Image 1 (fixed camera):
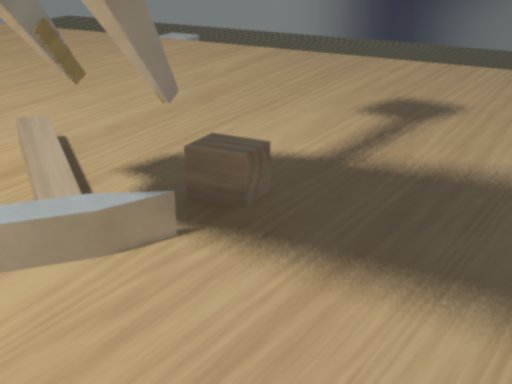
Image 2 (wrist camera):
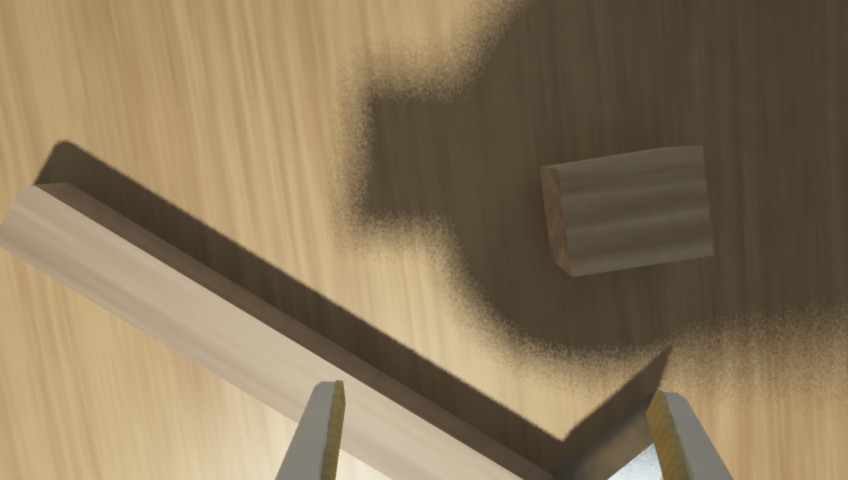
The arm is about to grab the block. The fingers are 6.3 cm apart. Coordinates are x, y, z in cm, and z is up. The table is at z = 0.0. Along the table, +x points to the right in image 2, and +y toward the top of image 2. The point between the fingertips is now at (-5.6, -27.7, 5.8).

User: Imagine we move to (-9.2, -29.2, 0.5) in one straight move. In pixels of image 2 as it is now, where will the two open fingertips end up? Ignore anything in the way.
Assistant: (248, 374) and (462, 381)

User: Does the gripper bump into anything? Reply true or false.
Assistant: true
